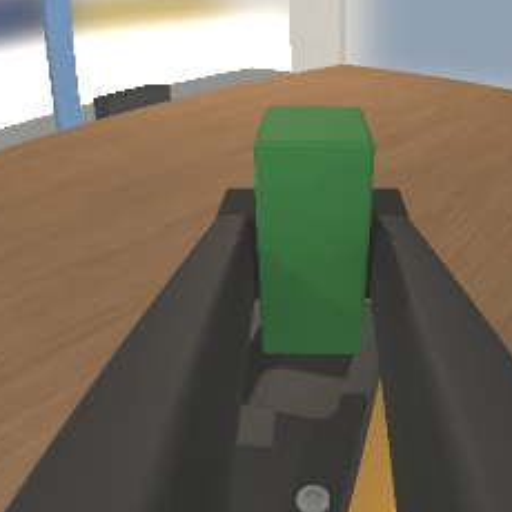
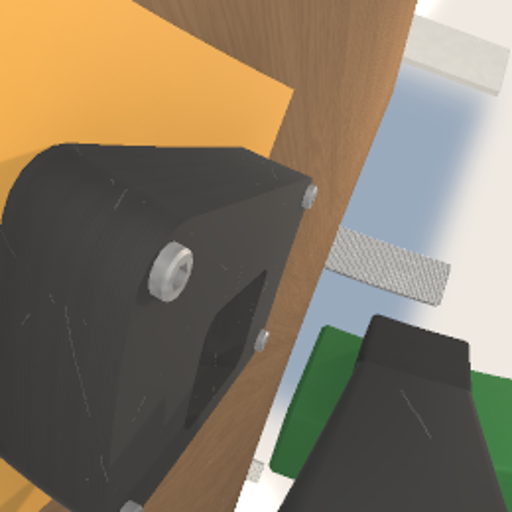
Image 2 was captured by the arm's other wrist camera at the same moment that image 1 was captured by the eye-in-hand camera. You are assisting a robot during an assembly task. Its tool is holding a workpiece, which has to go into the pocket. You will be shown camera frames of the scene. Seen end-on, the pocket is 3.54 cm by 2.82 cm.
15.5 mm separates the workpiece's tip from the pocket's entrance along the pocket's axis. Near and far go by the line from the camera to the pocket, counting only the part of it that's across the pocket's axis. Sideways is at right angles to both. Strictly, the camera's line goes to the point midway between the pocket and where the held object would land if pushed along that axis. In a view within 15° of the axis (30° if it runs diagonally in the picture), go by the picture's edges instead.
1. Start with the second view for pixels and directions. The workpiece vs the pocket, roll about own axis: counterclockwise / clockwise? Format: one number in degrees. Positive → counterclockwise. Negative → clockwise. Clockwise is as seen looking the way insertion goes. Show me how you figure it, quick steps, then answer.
Across its leading end, its midline runs from (276, 440) to (311, 356)
Matched to the pocket, that would run from (280, 430) to (307, 366)
So it's rolled about 14° counterclockwise
So: 14
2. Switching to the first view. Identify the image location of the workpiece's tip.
(311, 318)
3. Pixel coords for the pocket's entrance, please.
(294, 363)
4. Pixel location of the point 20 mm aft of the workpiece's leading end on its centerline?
(312, 243)
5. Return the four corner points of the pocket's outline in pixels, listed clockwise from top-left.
(264, 317), (360, 331), (333, 421), (218, 399)
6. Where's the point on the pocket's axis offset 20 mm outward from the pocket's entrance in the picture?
(293, 298)
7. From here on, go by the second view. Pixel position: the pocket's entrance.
(228, 345)
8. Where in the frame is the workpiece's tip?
(295, 394)
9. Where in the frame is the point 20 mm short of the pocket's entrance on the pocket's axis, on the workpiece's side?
(323, 384)
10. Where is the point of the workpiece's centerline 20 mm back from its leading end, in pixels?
(392, 427)
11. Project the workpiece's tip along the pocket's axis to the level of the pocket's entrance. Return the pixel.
(222, 363)
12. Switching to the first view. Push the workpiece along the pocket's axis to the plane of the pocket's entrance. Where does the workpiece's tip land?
(311, 367)
